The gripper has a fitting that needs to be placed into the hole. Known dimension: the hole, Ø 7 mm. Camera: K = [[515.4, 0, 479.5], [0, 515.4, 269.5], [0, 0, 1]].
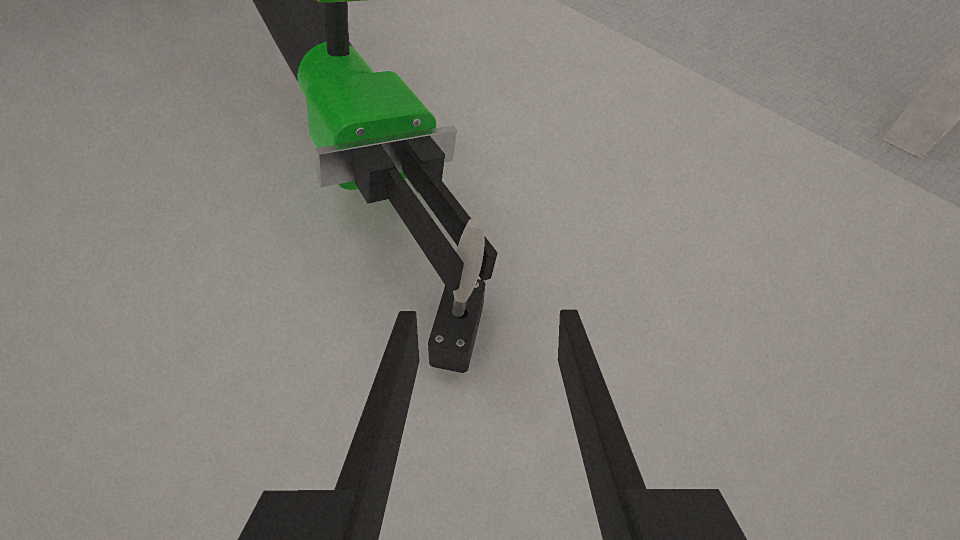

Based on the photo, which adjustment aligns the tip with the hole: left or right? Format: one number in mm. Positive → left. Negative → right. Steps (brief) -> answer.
Tip at (457, 312), hole at (461, 313)
Gap along the axis ≈ 0.6 mm
Pushed straight in, it lands at (457, 312)
Its miss has a component of 3.9 px left
Scale that way ≈ 1.84 px/mm
Offset = 3.9 / 1.84 = 2.1 mm
Answer: -2.1
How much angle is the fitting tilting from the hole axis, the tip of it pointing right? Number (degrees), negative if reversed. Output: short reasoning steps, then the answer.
Tip at (457, 312)
50 mm back along its center line: (471, 246)
If it were straight, that would be at (459, 251)
The difference has a component of 11.6 px right
At about 2.13 px/mm, that's 11.6 / 2.13 = 5.4 mm
Its upper end leans asin(5.4 / 50) = 6° that way, so its tip points left
Answer: -6
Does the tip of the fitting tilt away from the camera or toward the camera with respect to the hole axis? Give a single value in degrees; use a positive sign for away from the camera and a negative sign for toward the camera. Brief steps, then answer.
If it were straight, the fitting would be seen about 35° from end-on
It's seen about 39° from end-on
Its upper end leans 39 - 35 = 4° away from the camera, so its tip points toward the camera
Answer: -4
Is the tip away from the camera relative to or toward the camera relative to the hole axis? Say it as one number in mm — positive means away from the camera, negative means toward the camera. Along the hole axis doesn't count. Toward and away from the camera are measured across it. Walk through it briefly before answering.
Tip at (457, 312), hole at (461, 313)
Gap along the axis ≈ 0.6 mm
Pushed straight in, it lands at (457, 312)
Its miss has a component of 0.6 px away from the camera
Scale that way ≈ 1.52 px/mm
Offset = 0.6 / 1.52 = 0.4 mm
Answer: 0.4
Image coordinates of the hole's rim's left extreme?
(455, 313)
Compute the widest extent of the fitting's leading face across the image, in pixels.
12 px
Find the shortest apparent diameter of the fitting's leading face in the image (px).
9 px
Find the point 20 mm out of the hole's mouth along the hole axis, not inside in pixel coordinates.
(462, 291)
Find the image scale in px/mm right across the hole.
1.8
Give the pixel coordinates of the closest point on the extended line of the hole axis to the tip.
(461, 312)
